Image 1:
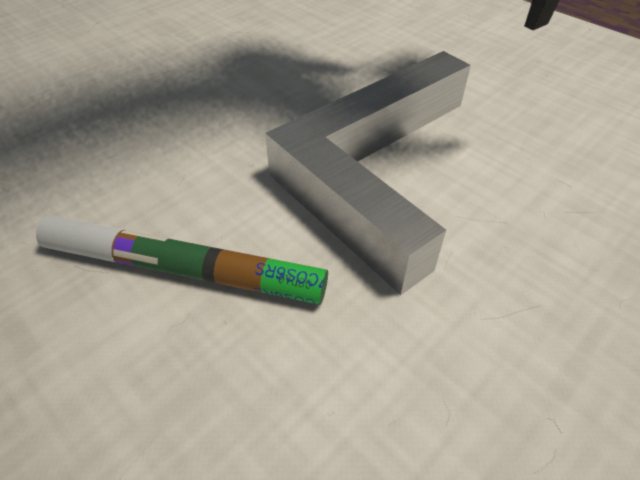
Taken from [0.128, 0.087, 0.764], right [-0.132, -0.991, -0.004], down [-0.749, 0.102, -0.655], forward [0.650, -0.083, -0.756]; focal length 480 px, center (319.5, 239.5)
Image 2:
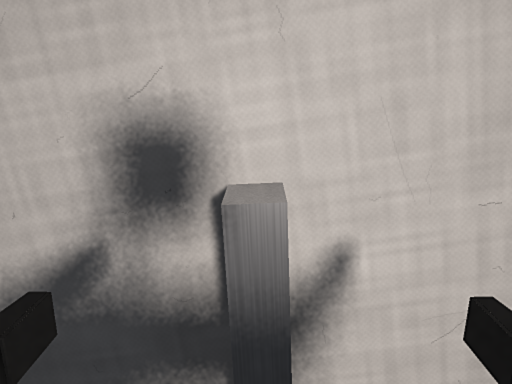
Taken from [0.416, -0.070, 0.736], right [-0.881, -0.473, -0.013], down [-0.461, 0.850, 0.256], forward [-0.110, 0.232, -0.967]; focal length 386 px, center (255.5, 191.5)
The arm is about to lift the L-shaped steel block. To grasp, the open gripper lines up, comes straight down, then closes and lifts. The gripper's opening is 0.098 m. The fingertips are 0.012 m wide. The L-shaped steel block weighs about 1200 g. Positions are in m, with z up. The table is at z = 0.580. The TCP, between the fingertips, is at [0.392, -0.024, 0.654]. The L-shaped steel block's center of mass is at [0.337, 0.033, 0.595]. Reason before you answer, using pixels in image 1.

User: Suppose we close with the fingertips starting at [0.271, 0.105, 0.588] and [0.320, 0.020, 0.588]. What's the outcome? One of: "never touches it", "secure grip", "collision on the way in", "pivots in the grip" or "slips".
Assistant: Open fingertips: [243, 261] and [396, 175]
Their height above the table: 0.008 m
Way in: a finger hits the marker at [244, 260].
Answer: collision on the way in
